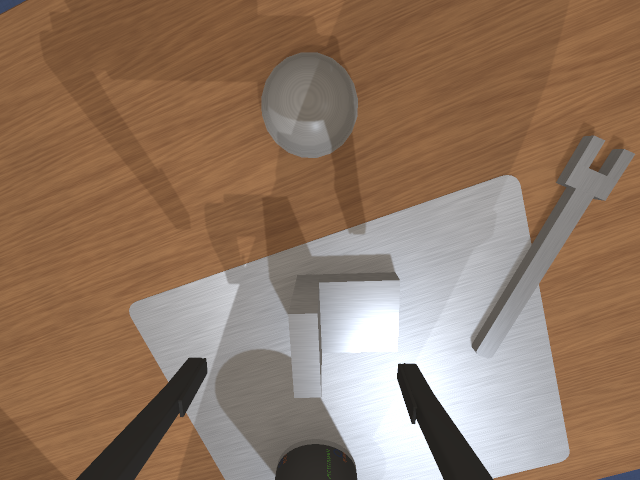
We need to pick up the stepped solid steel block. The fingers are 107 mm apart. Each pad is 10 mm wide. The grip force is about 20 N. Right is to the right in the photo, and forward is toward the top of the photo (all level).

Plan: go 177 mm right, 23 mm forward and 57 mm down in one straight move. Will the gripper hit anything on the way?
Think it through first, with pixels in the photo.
Path of the gripper's tip: (302, 367) to (553, 289)
Height above the table: 69 mm to 13 mm
After 49 mm, a finger hits the stepped solid steel block at (290, 339).
Answer: Yes
